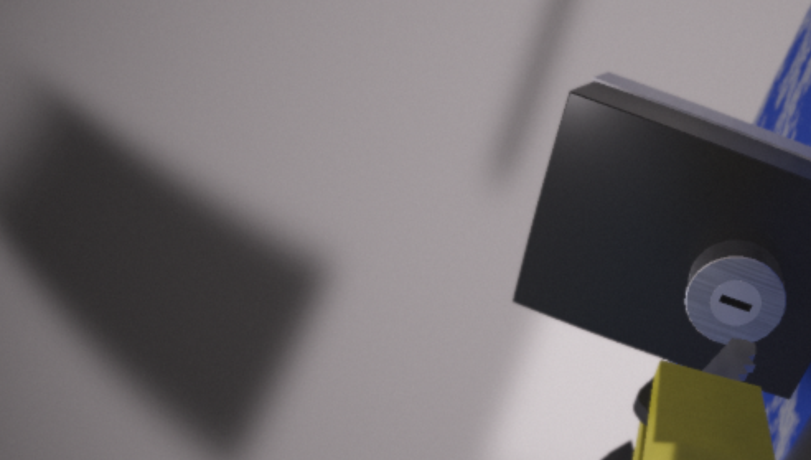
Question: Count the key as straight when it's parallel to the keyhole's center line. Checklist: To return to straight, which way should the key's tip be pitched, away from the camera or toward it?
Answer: The tip should be pitched 13° toward the camera.

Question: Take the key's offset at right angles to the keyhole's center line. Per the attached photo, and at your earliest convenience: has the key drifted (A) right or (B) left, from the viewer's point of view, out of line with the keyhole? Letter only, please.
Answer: A

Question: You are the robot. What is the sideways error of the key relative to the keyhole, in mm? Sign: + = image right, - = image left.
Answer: +4 mm

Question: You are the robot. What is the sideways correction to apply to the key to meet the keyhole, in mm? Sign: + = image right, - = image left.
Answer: -4 mm

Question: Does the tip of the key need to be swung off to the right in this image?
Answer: No.

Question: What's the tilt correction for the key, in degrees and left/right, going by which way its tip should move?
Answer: 16° left

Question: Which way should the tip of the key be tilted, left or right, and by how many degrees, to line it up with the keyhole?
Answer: Left, 16 degrees
